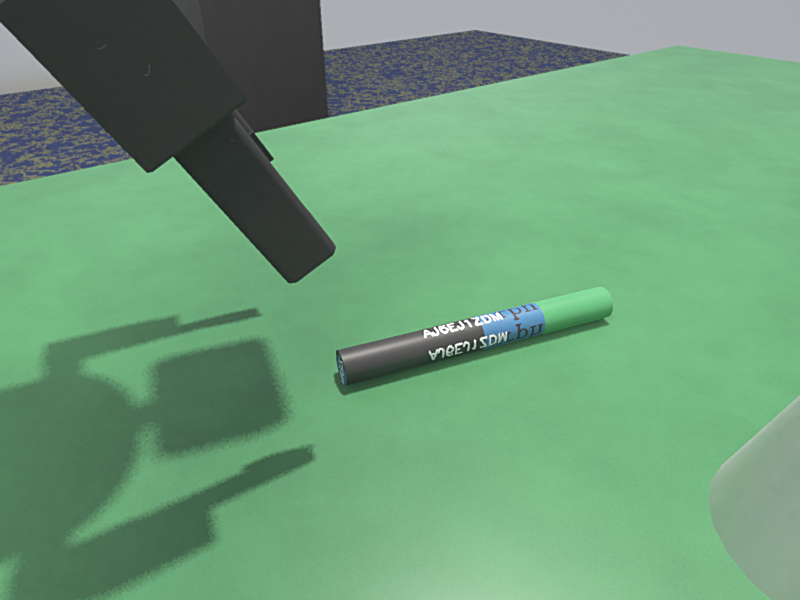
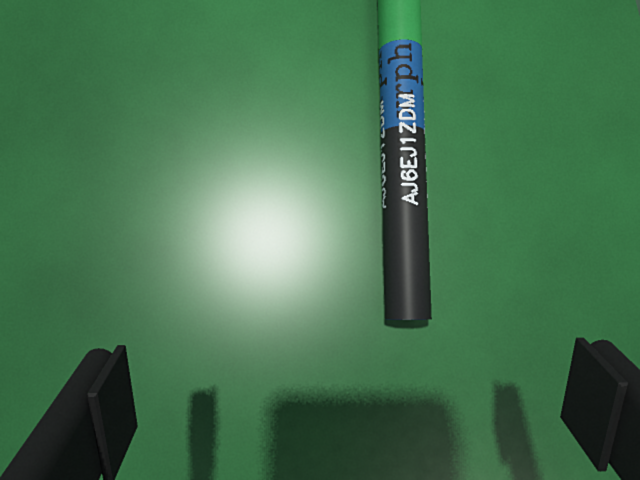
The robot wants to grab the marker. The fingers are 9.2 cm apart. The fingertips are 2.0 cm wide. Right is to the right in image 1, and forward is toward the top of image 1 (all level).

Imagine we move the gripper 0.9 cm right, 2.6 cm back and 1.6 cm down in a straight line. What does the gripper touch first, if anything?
Nothing
